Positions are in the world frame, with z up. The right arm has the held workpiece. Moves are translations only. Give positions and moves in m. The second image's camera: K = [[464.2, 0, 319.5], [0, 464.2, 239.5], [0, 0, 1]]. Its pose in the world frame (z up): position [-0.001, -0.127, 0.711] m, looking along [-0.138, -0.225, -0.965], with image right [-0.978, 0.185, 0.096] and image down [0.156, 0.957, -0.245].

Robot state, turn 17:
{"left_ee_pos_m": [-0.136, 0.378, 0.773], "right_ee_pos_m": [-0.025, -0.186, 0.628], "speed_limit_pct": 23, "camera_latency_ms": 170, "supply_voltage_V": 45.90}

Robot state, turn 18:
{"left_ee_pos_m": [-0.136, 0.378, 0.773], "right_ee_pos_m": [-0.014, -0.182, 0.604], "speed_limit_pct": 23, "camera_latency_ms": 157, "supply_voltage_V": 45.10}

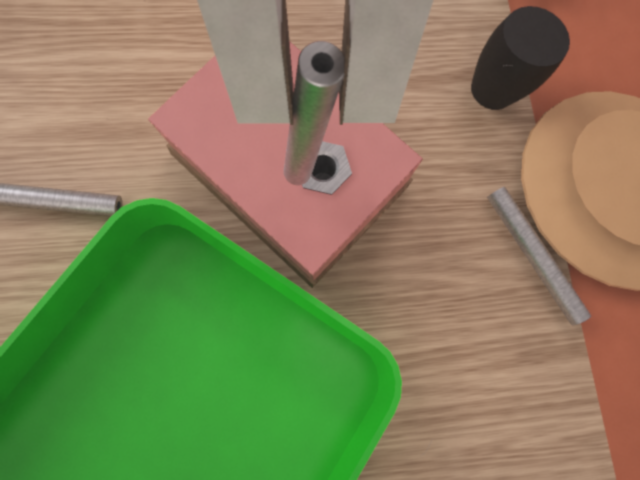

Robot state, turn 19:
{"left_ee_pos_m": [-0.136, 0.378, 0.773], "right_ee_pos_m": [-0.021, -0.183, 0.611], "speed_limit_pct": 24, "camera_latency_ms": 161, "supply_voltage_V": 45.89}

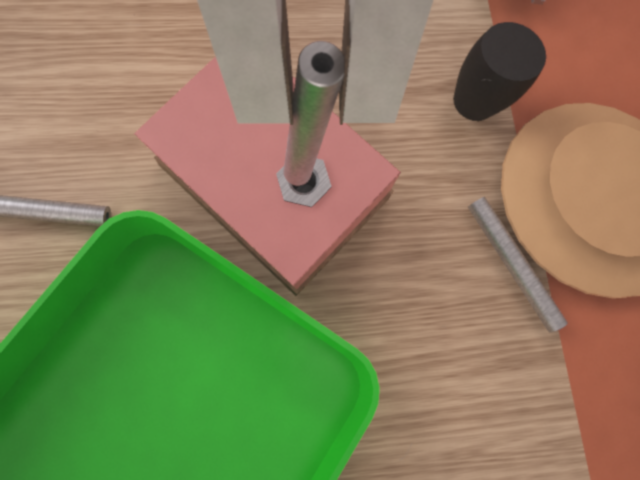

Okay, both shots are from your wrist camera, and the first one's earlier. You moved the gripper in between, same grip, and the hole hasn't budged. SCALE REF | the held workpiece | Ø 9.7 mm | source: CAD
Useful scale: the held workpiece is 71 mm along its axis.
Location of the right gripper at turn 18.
[-0.014, -0.182, 0.604]

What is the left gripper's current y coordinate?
0.378 m

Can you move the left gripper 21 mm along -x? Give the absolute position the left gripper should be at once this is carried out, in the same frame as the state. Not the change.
[-0.157, 0.378, 0.773]

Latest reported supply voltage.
45.89 V
